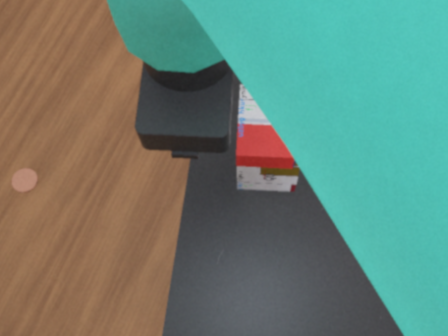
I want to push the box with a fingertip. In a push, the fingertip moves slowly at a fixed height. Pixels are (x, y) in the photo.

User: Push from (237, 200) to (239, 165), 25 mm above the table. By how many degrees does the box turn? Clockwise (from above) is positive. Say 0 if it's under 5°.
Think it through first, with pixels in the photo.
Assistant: In the photo, it goes mostly up.
The center of mass is at (268, 140). Projected to the push's height, it's at (268, 146).
The push's line passes left of the center of mass.
Pushing up, left of the center of mass, turns it clockwise.
Answer: 25
